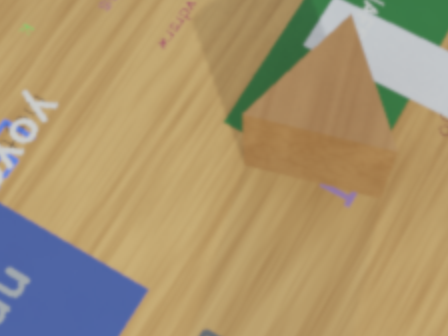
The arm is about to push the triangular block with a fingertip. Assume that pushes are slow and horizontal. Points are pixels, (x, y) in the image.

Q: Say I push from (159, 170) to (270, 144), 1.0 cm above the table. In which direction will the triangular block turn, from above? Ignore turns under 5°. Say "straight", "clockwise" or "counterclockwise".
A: straight

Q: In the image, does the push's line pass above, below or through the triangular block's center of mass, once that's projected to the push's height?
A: Through it

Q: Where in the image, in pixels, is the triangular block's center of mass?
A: (325, 119)

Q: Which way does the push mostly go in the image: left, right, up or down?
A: right
